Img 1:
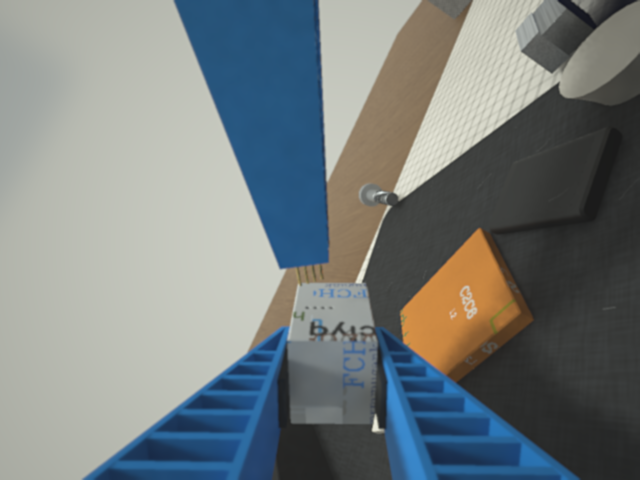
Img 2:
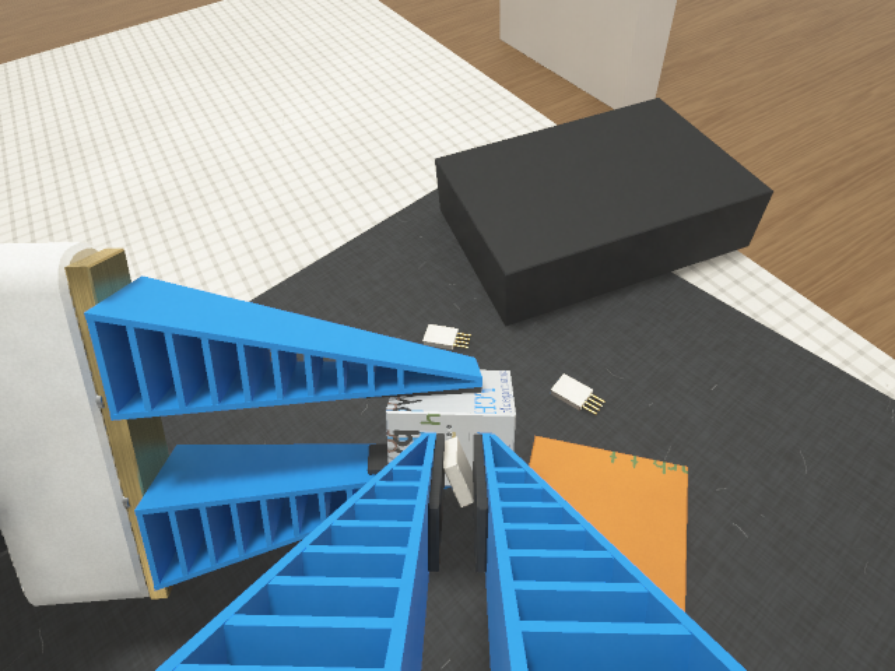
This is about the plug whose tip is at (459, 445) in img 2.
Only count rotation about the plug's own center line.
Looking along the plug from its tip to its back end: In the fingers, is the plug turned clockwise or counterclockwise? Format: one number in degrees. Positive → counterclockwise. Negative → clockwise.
-23

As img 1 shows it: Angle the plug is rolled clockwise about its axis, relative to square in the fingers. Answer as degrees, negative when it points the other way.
-23

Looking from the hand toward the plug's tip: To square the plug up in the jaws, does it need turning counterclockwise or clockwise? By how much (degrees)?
clockwise, 23 degrees

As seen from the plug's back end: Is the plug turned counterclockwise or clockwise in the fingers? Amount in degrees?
counterclockwise, 23 degrees
